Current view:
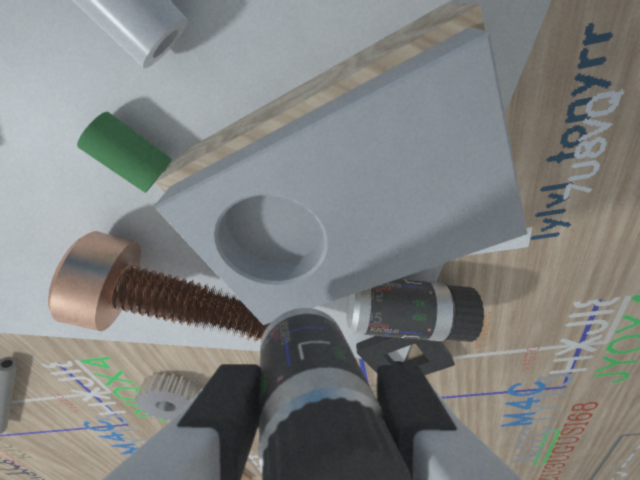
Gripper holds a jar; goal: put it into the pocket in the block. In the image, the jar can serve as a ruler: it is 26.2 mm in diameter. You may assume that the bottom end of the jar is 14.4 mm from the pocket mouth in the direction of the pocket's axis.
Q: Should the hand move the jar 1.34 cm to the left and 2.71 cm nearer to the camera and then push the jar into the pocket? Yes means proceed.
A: No. Swing the jar's tail end 7° to the left and 27° further from the camera, pivoting on its leading end. Then make that move, and push it straight in.
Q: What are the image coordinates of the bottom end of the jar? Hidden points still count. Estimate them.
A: (302, 344)
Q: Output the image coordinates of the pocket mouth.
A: (271, 243)
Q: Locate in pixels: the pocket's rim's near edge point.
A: (275, 197)
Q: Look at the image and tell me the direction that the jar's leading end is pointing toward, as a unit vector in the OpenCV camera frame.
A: [-0.17, -0.19, 0.97]
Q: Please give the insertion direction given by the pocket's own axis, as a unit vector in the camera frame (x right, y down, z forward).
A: [0.02, -0.59, 0.81]
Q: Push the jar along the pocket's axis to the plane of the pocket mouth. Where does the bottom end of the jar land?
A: (304, 309)
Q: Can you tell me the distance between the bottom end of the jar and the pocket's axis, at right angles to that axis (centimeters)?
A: 3.03 cm
